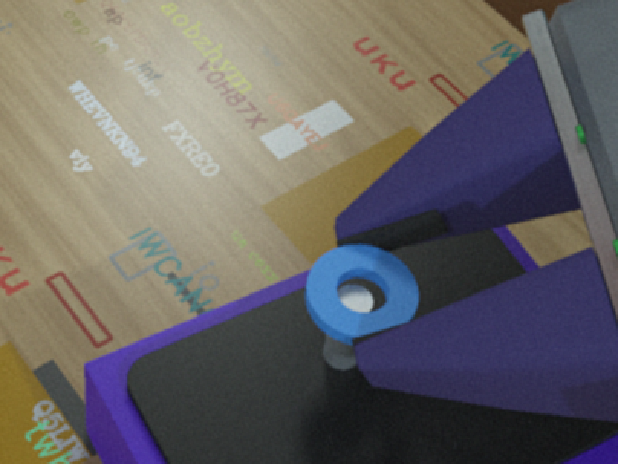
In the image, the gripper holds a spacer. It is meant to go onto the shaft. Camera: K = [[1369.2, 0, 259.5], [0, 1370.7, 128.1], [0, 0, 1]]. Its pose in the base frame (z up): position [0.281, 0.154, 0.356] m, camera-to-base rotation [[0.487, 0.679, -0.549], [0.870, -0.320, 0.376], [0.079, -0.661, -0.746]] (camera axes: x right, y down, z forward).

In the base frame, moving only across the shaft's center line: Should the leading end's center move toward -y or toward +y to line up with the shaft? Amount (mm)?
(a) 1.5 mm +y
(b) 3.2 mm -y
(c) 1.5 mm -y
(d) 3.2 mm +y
c
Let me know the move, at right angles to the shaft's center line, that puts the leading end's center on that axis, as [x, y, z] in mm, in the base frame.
[-0.7, -1.5, 0.0]
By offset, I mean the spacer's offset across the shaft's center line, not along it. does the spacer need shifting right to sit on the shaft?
no
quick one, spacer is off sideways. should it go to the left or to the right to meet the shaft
to the left
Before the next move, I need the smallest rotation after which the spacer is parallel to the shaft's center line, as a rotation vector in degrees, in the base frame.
[0, 0, 0]
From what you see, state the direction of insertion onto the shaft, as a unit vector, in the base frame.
[0.00, 0.00, -1.00]
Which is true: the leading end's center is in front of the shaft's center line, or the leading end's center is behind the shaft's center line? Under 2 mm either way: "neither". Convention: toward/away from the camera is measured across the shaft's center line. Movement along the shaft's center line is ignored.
neither
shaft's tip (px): (353,300)
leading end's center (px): (360,299)
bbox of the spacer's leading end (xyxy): [305, 254, 415, 347]
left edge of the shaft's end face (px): (335,295)
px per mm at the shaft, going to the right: 4.0
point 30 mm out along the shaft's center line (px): (370,227)
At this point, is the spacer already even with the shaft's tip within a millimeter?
yes
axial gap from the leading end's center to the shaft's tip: 0.2 mm
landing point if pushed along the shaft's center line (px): (360,300)
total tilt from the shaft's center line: 0°
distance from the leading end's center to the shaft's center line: 1.6 mm
